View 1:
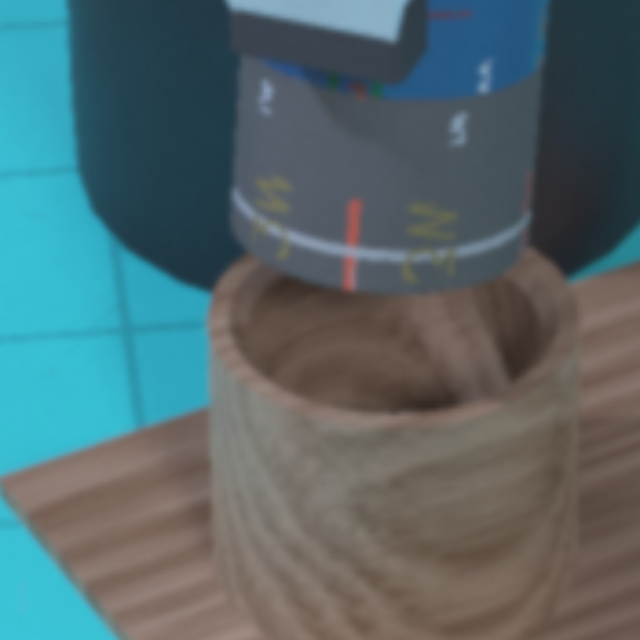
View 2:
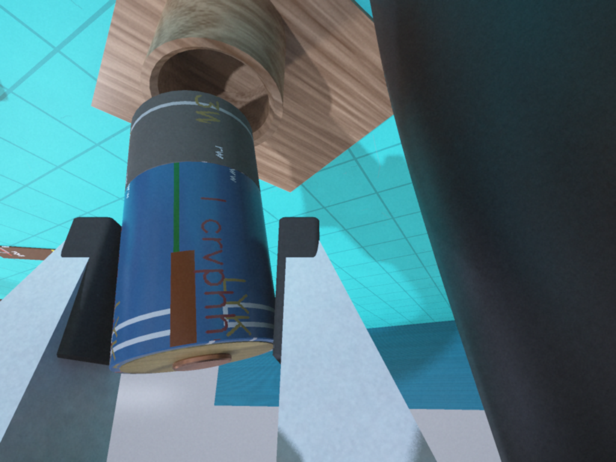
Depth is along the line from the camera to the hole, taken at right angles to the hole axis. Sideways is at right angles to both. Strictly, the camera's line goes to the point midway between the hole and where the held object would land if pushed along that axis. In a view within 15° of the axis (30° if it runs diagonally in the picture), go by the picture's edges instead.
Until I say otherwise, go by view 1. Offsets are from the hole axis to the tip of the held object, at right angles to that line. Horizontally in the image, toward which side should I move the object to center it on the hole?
The right.

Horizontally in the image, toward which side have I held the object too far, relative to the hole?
The left.

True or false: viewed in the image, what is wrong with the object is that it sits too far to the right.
False

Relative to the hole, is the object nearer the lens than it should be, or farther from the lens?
Nearer

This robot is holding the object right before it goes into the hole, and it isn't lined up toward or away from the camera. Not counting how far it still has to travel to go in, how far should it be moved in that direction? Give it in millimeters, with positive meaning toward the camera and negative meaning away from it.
-4 mm

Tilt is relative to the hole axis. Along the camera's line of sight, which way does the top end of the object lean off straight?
Away from the camera

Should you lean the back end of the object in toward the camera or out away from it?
toward

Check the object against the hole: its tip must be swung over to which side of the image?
Right

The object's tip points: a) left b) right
a
